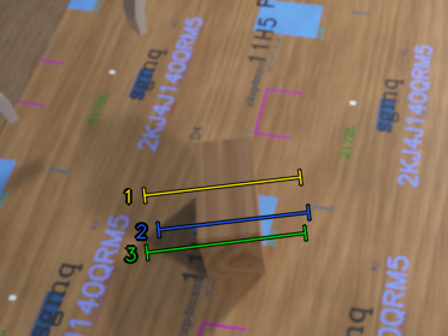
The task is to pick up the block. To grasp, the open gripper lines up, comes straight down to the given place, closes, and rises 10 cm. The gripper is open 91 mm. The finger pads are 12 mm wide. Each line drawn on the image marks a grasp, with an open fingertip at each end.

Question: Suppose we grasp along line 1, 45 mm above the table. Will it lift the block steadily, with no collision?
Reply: Yes
